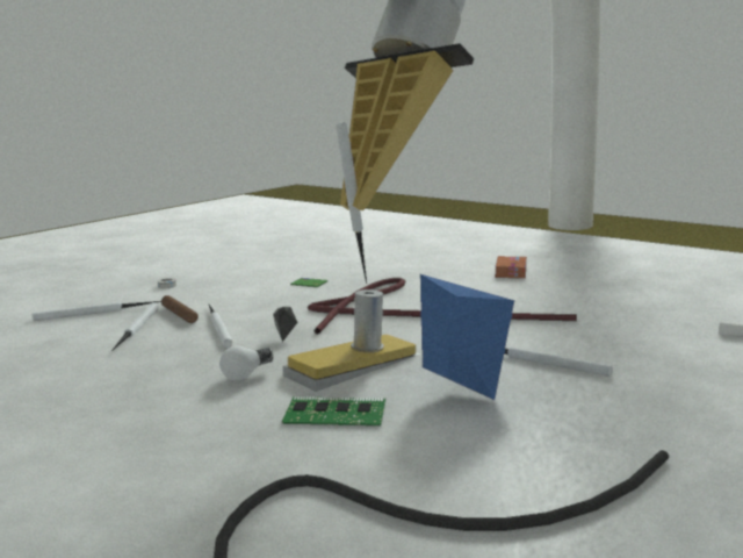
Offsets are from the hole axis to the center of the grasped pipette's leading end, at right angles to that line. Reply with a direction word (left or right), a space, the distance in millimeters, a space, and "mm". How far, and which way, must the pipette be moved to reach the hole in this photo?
right 2 mm
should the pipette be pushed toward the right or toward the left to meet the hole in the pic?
toward the right
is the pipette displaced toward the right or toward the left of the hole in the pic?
toward the left
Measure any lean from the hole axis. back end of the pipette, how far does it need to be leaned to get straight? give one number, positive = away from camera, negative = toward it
+3°
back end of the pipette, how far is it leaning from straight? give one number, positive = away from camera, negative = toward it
-3°
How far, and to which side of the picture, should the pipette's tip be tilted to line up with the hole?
11° to the left
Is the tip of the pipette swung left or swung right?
It's swung right.
